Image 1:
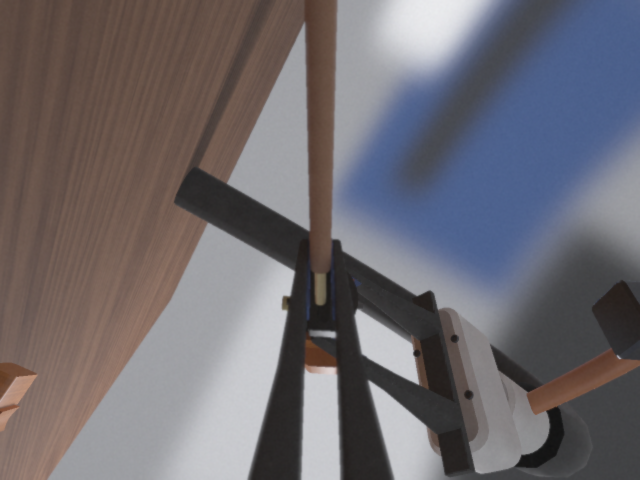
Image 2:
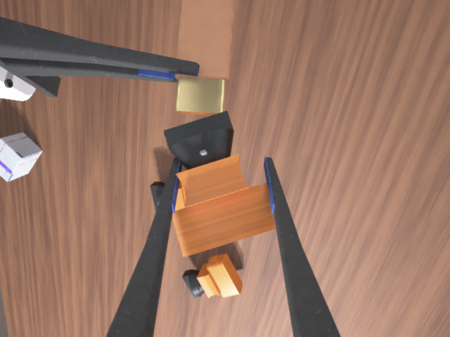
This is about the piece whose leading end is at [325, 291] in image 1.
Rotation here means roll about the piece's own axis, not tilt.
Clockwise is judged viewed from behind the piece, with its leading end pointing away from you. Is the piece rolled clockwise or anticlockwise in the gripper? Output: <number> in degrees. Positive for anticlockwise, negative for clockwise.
+3.7
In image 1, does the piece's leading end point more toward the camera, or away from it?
toward
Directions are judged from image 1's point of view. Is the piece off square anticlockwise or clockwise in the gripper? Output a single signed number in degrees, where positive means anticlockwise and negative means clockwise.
-3.7
